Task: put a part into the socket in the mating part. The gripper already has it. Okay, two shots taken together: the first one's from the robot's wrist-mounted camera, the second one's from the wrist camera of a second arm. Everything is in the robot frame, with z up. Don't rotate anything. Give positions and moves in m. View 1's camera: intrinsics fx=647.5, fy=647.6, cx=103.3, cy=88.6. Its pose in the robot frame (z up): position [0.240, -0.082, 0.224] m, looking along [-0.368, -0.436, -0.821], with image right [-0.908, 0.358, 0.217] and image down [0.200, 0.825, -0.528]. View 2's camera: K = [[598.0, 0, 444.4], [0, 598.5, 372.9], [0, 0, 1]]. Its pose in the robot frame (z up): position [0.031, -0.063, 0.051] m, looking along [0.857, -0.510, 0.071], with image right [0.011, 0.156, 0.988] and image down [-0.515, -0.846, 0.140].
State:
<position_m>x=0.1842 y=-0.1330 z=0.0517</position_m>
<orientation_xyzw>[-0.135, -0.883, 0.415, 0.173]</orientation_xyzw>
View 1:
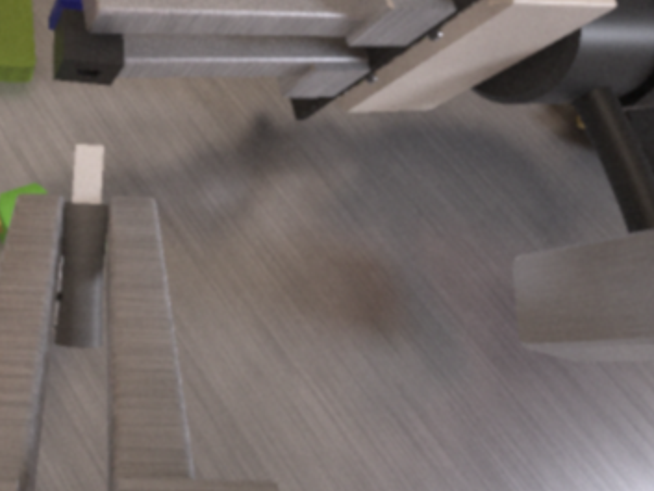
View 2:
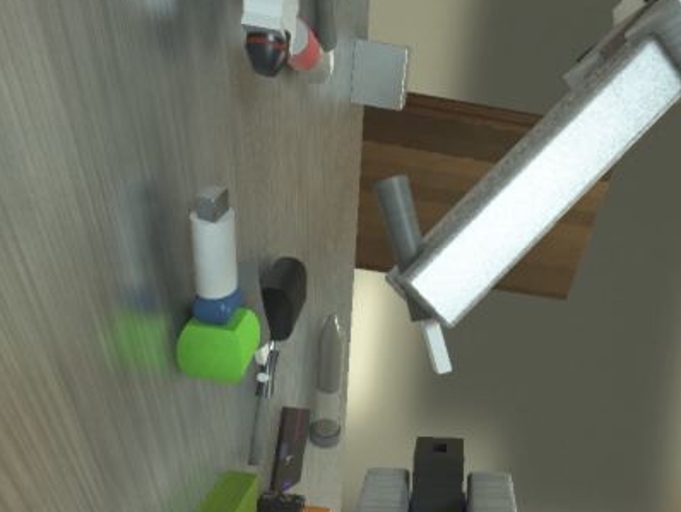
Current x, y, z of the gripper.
x=0.1842 y=-0.1330 z=0.0517
